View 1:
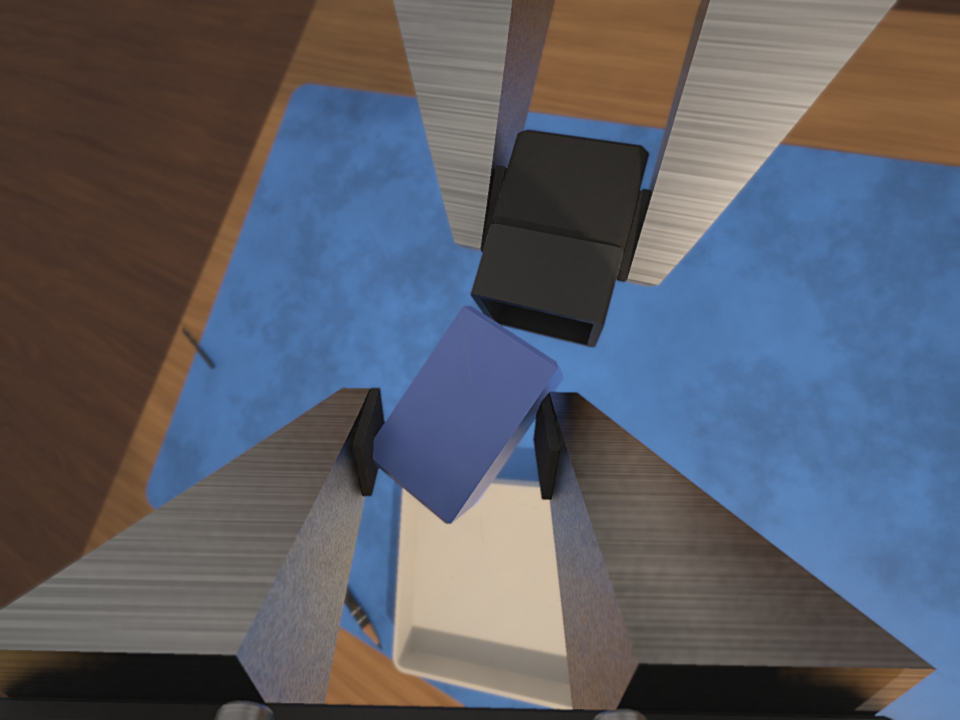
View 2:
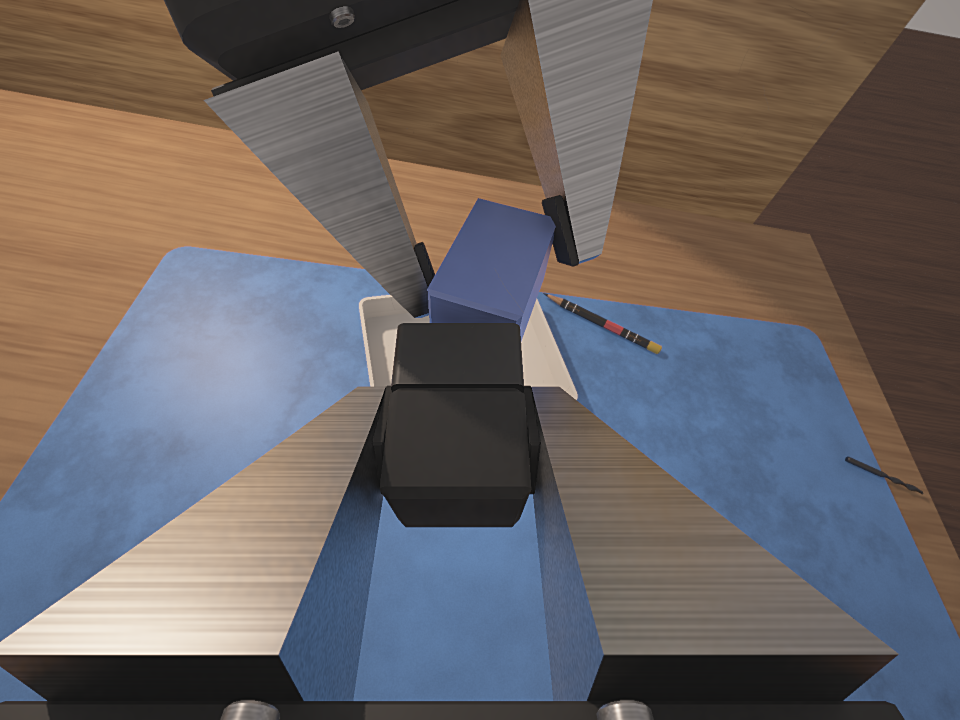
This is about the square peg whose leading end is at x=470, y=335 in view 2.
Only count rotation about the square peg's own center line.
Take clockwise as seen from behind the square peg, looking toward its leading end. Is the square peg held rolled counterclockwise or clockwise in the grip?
counterclockwise
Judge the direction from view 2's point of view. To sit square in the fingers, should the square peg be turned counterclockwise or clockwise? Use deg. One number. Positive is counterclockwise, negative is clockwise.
17
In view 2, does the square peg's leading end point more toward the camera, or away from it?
toward
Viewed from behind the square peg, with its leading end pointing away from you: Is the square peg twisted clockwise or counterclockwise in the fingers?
counterclockwise
